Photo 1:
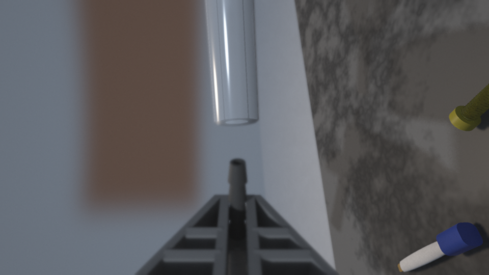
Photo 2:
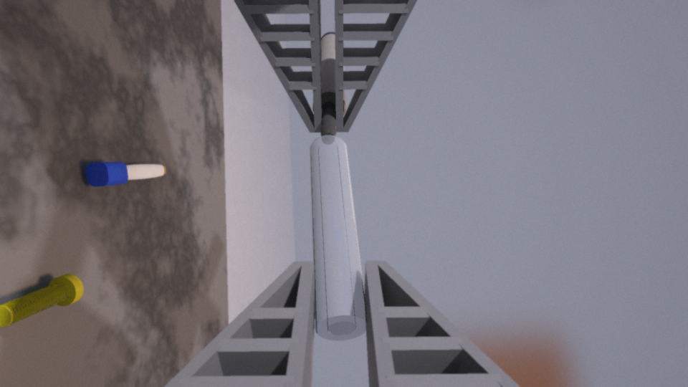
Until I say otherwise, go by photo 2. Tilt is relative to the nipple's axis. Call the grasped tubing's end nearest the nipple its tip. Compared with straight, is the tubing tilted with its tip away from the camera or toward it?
It's tilted with its tip toward the camera.
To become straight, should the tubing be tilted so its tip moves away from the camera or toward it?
It should be tilted so its tip moves away from the camera.
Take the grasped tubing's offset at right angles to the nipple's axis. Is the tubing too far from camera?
No
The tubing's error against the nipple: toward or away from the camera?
Toward
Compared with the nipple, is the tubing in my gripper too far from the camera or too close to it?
It's too close to the camera.
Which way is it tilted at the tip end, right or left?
left
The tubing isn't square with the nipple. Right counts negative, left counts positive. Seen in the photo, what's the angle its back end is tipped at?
-4°
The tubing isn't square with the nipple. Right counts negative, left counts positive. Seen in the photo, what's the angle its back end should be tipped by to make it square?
4°
